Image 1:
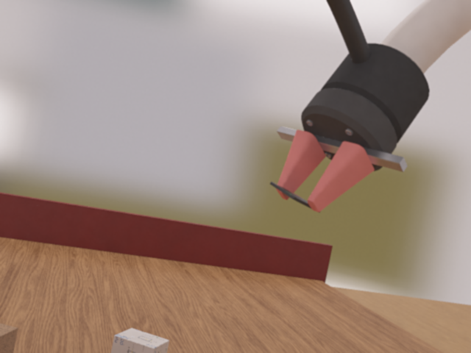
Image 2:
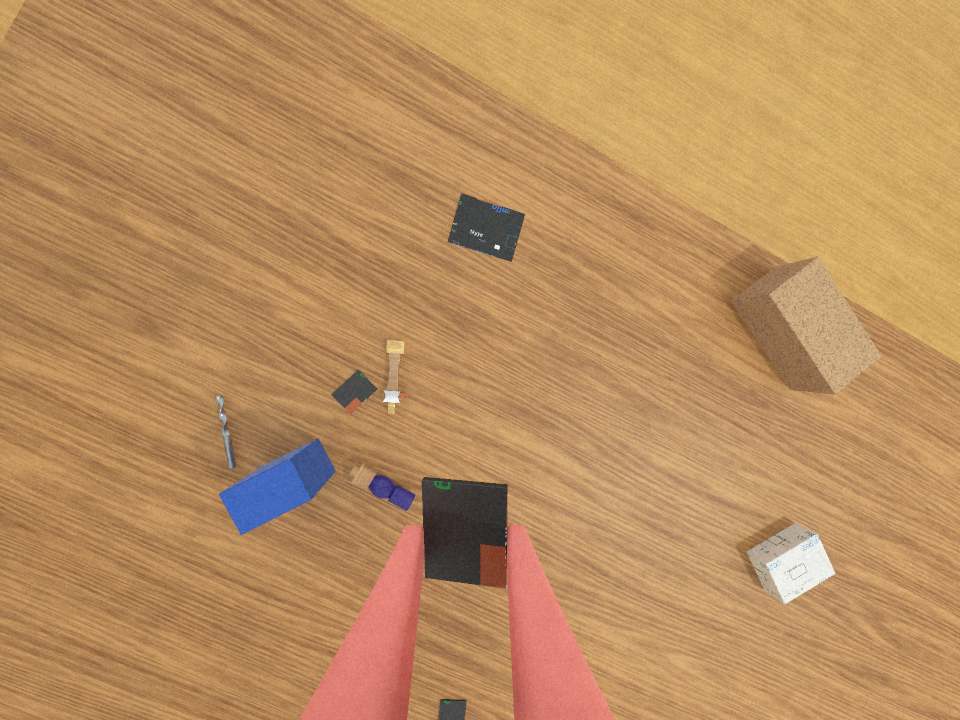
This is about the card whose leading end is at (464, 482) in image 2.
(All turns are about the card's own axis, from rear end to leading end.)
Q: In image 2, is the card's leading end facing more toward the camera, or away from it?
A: toward

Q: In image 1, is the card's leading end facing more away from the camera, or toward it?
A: toward

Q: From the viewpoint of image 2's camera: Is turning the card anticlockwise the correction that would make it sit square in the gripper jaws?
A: yes

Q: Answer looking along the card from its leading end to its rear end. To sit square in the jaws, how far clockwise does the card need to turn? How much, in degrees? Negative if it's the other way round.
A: -10
